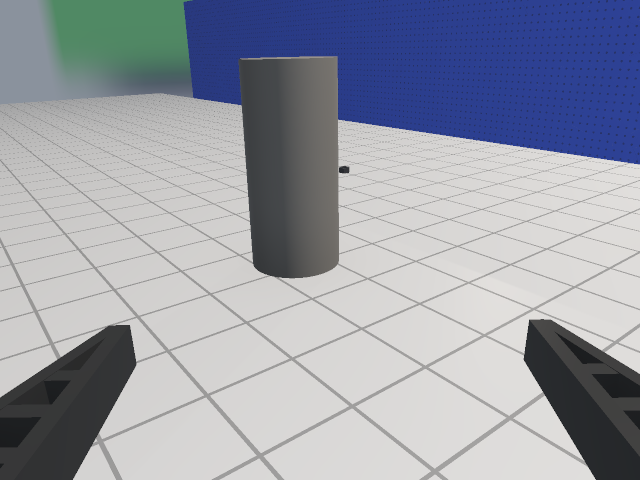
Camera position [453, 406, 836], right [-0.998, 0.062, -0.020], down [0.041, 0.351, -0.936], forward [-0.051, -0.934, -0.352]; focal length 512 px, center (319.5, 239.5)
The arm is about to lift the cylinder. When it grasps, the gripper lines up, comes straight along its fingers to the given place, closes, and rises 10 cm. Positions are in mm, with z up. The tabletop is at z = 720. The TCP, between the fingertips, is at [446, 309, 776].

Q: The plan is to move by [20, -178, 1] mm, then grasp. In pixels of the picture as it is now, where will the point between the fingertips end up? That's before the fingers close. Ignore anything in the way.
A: [265, 165]

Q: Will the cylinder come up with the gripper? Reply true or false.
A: true
